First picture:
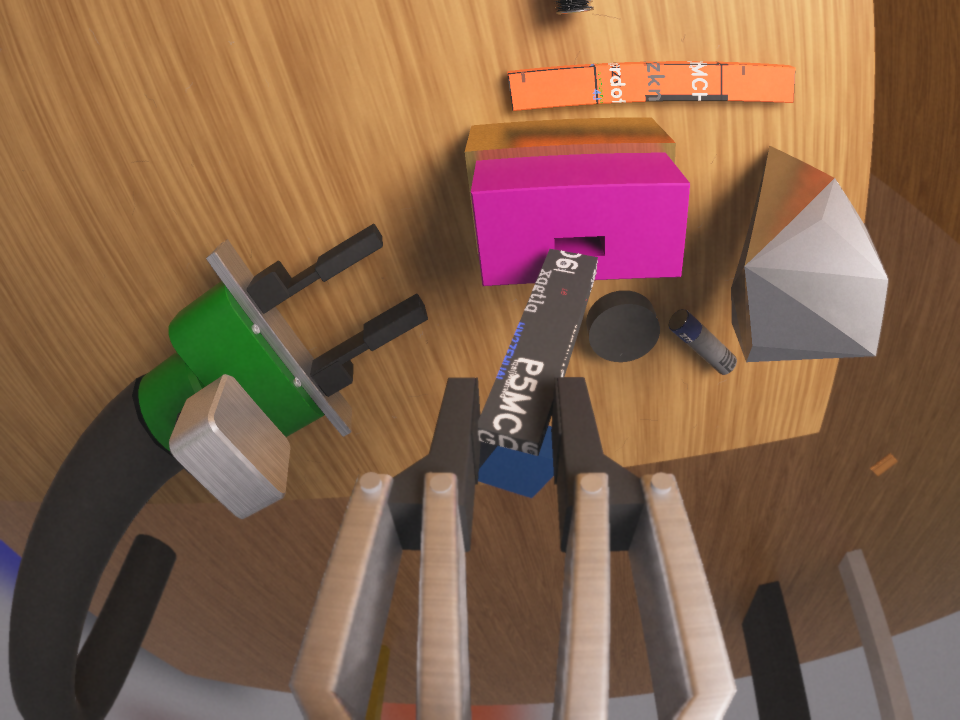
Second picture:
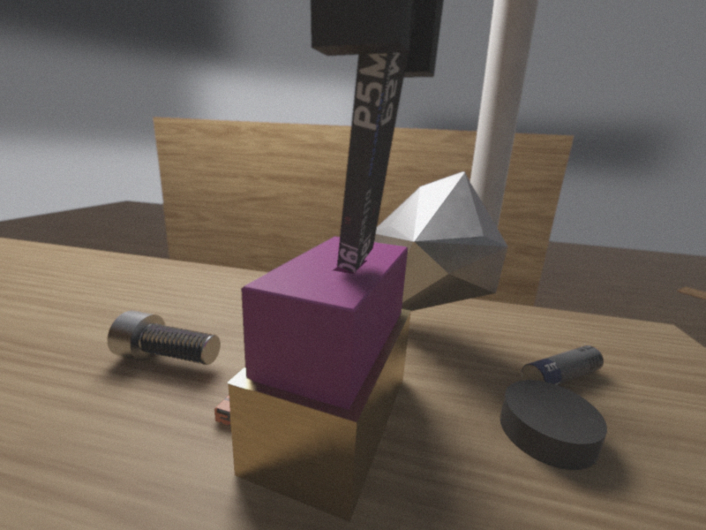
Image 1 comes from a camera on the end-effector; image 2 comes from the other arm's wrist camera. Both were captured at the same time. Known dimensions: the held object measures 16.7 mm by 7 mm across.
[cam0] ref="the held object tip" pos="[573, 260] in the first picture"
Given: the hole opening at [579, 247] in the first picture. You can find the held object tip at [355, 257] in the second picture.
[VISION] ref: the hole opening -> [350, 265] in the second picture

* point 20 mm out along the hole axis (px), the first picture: [586, 276]
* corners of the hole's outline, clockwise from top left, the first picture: [554, 238], [605, 235], [604, 255], [554, 258]
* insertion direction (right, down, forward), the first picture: [0.05, -0.64, 0.77]
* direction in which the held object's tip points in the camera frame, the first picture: [0.34, -0.75, 0.57]
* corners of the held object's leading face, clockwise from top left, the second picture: [356, 242], [373, 248], [354, 273], [336, 266]
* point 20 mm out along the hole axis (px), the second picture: [353, 212]
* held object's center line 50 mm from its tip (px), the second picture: [376, 114]
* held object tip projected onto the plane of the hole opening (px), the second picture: [355, 268]
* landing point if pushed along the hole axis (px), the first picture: [572, 254]
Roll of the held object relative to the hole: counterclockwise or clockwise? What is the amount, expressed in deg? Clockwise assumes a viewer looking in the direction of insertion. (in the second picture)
clockwise, 3.5°
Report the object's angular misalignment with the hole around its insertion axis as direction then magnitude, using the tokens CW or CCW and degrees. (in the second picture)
CW 3.5
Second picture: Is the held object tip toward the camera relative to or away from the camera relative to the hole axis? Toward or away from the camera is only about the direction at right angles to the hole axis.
toward
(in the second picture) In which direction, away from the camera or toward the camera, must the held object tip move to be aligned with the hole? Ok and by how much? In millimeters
away, 3.5 mm
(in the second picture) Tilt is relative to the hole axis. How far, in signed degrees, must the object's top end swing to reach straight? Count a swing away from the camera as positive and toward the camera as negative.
+20.6°
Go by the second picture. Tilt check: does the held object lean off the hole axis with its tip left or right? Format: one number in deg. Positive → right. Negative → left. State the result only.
-3.7
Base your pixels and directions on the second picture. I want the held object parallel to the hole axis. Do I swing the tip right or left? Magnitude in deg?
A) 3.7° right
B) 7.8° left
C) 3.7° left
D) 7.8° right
A
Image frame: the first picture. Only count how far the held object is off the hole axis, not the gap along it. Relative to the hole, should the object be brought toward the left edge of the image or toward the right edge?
It should be brought toward the right edge.
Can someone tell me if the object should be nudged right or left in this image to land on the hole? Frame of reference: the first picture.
It should be nudged right.
